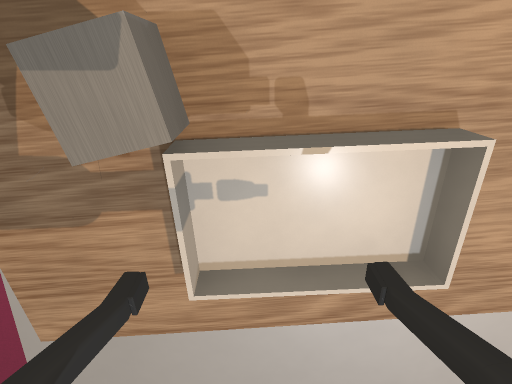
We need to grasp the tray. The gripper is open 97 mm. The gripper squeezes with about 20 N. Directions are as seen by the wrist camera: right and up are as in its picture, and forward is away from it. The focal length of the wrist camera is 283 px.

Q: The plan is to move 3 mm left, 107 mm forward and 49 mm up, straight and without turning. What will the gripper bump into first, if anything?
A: The tray

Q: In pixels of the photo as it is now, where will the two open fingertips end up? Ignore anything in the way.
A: (194, 179) and (312, 174)
